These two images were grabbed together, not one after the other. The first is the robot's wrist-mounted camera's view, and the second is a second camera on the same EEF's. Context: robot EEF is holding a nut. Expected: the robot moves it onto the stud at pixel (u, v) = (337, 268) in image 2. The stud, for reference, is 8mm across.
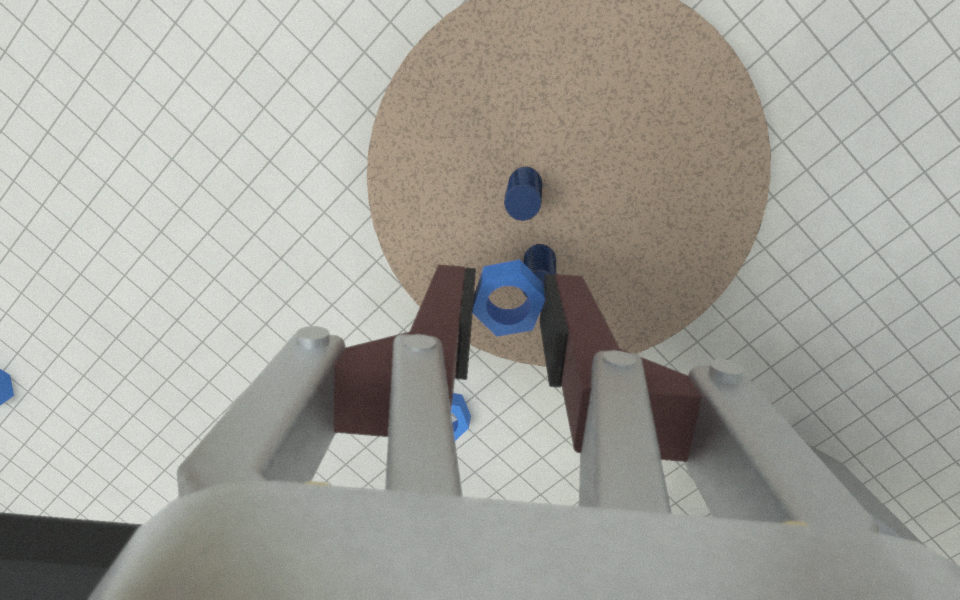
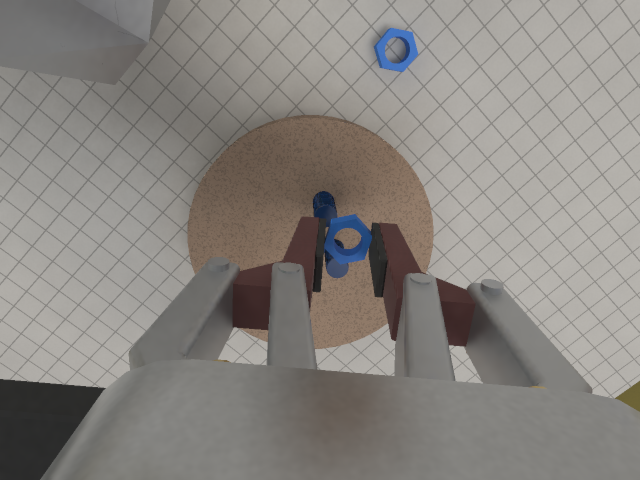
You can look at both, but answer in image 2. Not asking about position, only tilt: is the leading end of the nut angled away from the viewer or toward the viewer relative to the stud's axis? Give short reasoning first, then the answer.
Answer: Leading end at (347, 235)
10 mm back along its center line: (348, 245)
If it were straight, that would be at (350, 247)
The difference has a component of 2.7 px toward the viewer
At about 3.21 px/mm, that's 2.7 / 3.21 = 0.8 mm
Its back end leans asin(0.8 / 10) = 5° that way, so its leading end points away from the viewer
Answer: away
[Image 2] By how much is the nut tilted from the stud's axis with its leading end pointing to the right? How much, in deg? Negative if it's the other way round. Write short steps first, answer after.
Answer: Leading end at (347, 235)
10 mm back along its center line: (348, 245)
If it were straight, that would be at (350, 247)
The difference has a component of 1.6 px to the left
At about 3.46 px/mm, that's 1.6 / 3.46 = 0.5 mm
Its back end leans asin(0.5 / 10) = 3° that way, so its leading end points to the right
Answer: 3
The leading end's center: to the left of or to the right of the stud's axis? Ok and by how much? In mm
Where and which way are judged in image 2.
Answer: right, 5.3 mm
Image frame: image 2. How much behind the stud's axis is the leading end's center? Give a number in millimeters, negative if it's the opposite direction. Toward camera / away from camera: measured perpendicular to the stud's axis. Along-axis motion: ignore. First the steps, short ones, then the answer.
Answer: Image 2: leading end at (347, 235), stud at (337, 268)
Image 1: leading end at (508, 290), stud at (522, 203)
Let g be the gap along the axis, d the offset away from image 2's camera, and s the offset to the right in image 2
s ≈ 5.3 mm
In image 2 it looks -9.4 mm out along the axis: 0.41 g + 0.91 d - 0.04 s = -9.4
In image 1 it looks 17.9 mm out along the axis: 0.25 g - 0.92 d + 0.29 s = 17.9
Solving: g = 10.6 mm, d = -14.9 mm
Answer: -14.9
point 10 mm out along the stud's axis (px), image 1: (520, 216)
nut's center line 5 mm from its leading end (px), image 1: (508, 301)
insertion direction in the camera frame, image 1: [0.11, -0.38, 0.92]
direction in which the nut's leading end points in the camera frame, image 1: [0.04, -0.45, 0.89]
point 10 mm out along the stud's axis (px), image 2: (339, 280)
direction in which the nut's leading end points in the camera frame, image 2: [0.03, -0.28, 0.96]
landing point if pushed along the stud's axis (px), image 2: (344, 225)
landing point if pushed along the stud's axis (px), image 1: (510, 272)
